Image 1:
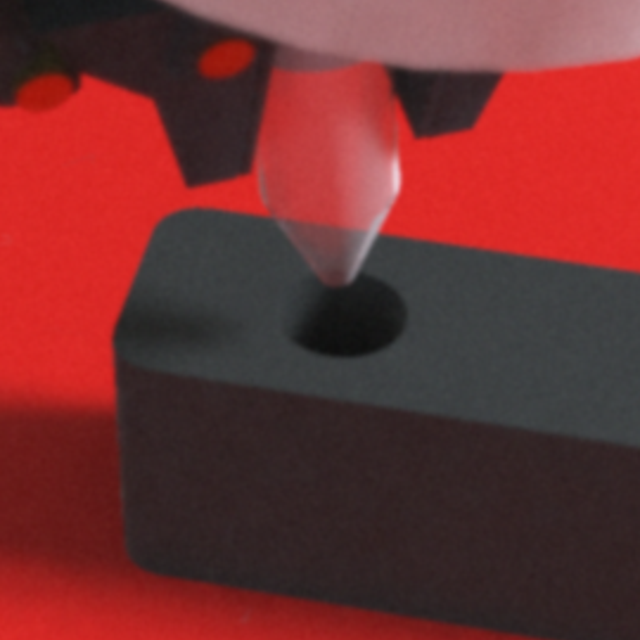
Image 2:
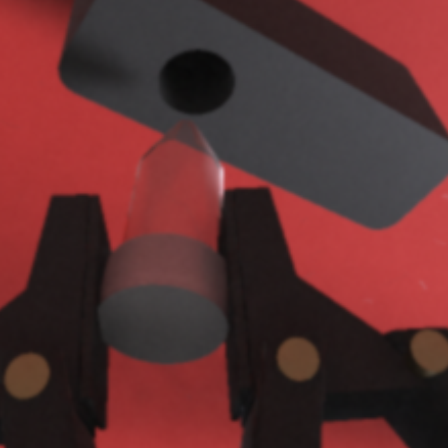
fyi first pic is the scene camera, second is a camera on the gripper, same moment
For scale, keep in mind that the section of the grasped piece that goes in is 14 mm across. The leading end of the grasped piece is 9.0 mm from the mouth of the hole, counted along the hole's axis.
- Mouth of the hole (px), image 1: (342, 313)
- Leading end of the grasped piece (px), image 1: (336, 274)
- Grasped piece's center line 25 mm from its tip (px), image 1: (321, 84)
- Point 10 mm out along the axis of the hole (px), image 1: (345, 242)
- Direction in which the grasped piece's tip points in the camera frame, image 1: [0.05, 0.63, 0.77]
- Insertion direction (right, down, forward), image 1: [-0.04, 0.68, 0.73]
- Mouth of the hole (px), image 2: (196, 83)
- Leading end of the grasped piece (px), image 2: (186, 127)
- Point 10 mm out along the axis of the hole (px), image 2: (199, 113)
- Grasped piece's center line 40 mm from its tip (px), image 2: (162, 317)
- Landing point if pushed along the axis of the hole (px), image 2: (184, 99)
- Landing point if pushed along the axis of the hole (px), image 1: (333, 338)
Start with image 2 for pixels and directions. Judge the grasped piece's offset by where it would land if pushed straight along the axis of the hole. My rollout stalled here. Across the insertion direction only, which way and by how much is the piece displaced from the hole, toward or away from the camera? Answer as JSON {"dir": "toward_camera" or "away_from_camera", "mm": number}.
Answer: {"dir": "away_from_camera", "mm": 3.4}
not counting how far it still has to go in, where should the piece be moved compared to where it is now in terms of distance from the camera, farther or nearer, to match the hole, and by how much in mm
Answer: nearer, 3.4 mm
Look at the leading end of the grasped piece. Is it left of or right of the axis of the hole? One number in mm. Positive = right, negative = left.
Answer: -2.6
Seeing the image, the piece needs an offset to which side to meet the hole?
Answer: The right
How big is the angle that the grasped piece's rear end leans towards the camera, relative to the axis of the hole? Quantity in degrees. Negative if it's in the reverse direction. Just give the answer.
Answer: -1
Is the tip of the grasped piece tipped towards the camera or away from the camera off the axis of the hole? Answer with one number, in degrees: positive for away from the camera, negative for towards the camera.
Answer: -1
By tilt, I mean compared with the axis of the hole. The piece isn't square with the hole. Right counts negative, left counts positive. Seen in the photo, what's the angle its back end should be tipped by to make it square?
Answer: -7°
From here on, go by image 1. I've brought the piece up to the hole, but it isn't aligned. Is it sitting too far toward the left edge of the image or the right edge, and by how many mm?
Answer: The left edge, 0.8 mm
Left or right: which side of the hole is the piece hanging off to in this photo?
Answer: left
